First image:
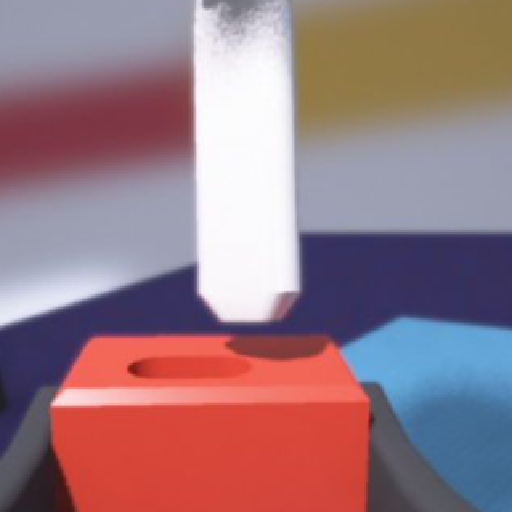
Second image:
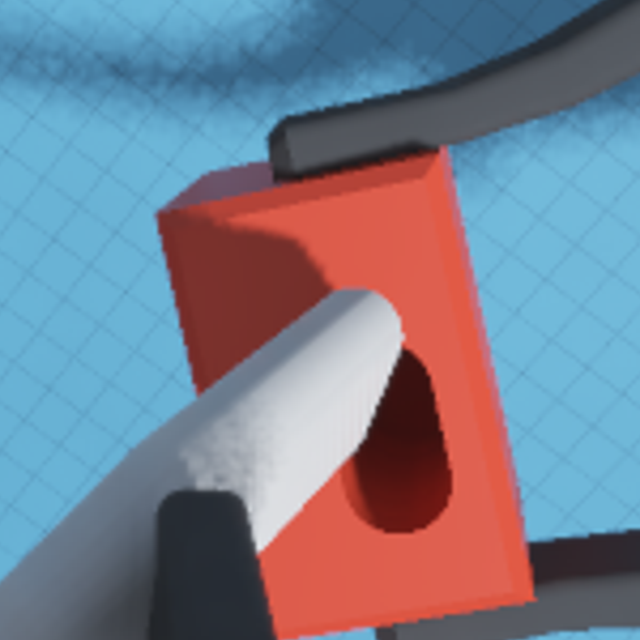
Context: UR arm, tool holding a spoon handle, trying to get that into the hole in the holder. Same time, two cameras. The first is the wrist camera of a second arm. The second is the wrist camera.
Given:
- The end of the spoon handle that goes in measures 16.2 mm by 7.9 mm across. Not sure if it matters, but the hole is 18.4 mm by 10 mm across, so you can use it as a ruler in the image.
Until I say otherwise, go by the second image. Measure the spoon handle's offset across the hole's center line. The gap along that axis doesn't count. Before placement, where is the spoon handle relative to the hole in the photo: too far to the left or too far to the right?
It's too far to the left.
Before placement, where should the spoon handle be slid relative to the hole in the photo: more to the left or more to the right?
It should be slid more to the right.
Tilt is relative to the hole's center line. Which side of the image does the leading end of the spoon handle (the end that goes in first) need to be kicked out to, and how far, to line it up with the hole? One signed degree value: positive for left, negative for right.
14°
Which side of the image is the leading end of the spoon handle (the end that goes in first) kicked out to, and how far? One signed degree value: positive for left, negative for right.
-14°
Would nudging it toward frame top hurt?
Yes
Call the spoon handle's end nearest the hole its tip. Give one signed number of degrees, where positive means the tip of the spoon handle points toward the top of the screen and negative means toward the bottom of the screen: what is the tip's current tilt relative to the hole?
4
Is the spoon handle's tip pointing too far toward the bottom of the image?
No
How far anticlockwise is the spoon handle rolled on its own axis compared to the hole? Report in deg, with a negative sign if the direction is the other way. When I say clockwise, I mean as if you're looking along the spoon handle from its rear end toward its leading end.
-35
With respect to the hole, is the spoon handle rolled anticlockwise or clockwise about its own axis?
Clockwise
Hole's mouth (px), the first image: (189,366)
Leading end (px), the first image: (250,320)
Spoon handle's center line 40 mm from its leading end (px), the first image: (243,55)
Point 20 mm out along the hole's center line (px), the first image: (188,232)
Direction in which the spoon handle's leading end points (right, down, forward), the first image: [0.03, 1.00, -0.07]
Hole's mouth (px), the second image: (387,437)
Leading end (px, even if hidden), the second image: (353,361)
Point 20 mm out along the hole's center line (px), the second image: (379,500)
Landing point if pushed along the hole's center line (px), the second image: (357,346)
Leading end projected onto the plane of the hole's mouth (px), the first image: (249,364)
